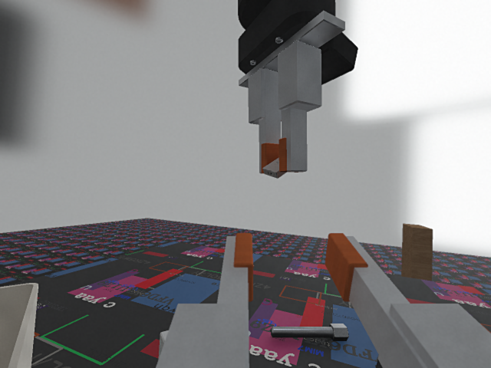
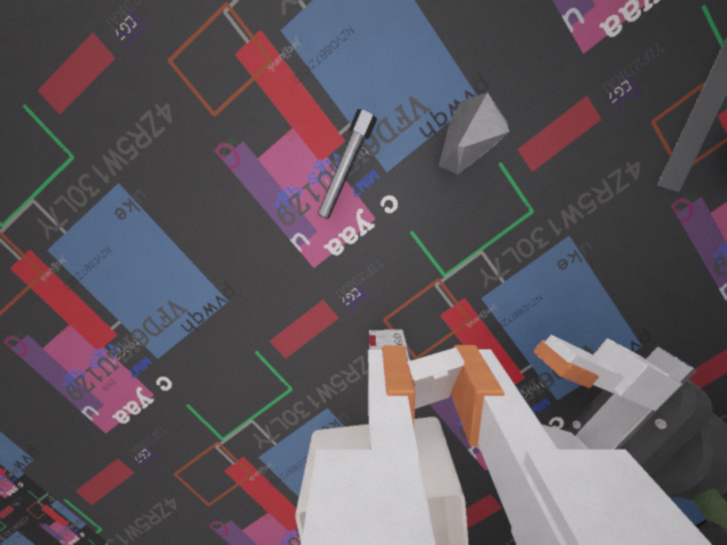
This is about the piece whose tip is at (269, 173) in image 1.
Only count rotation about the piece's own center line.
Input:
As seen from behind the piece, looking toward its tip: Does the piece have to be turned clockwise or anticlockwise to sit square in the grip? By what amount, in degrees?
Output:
clockwise, 18 degrees
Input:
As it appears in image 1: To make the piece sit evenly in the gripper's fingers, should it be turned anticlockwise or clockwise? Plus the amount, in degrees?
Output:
anticlockwise, 18 degrees
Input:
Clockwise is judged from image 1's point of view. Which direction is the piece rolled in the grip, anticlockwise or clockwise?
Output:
clockwise
